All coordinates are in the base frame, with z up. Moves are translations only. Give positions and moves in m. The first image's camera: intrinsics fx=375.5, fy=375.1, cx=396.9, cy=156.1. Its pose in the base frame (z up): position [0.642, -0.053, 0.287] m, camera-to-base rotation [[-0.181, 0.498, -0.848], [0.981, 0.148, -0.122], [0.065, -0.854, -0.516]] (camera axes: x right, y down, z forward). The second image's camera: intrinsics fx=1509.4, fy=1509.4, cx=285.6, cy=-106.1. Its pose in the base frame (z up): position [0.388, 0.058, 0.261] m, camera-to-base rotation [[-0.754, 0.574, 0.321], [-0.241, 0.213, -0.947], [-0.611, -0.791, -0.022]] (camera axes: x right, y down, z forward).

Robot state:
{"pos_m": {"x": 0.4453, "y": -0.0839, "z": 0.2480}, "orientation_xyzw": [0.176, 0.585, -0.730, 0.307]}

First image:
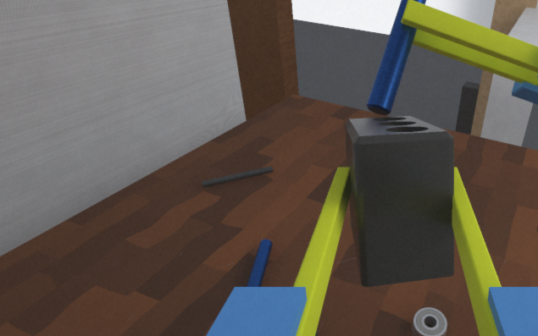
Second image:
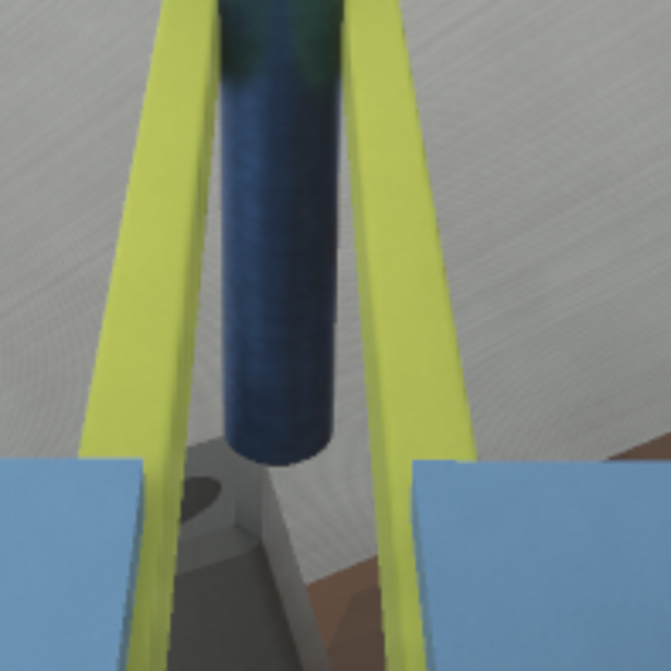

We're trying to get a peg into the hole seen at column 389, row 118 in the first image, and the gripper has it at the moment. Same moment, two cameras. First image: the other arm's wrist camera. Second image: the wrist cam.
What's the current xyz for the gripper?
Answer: {"x": 0.4453, "y": -0.0839, "z": 0.2480}

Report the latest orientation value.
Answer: [0.176, 0.585, -0.730, 0.307]
